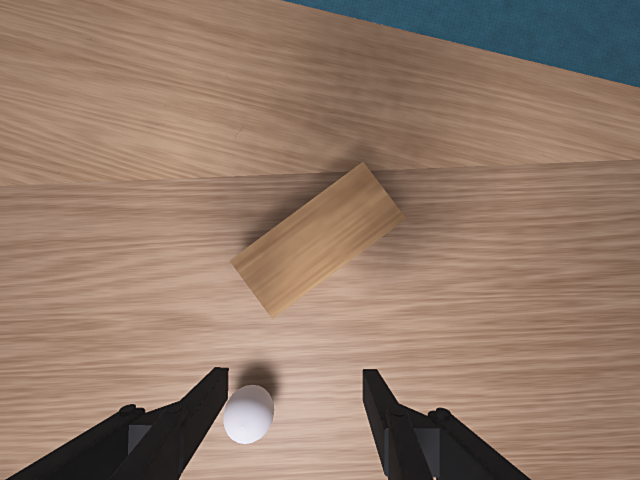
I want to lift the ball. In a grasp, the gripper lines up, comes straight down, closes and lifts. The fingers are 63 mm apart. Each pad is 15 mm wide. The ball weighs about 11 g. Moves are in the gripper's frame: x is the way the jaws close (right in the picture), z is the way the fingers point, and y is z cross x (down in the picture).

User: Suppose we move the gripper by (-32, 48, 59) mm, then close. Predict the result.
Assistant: It's held firmly, and lifts cleanly.

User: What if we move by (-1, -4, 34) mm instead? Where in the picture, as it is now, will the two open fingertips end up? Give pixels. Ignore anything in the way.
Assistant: (246, 348) and (352, 349)

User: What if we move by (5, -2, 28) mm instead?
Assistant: (252, 356) and (363, 357)

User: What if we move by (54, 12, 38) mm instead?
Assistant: (338, 373) and (441, 375)

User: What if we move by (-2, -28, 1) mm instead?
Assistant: (227, 323) and (359, 325)

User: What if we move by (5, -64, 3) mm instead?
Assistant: (243, 247) and (372, 249)

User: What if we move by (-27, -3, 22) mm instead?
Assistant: (193, 358) and (307, 359)

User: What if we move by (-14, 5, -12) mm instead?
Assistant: (183, 410) and (333, 412)

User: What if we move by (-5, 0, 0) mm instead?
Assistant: (218, 383) and (352, 385)
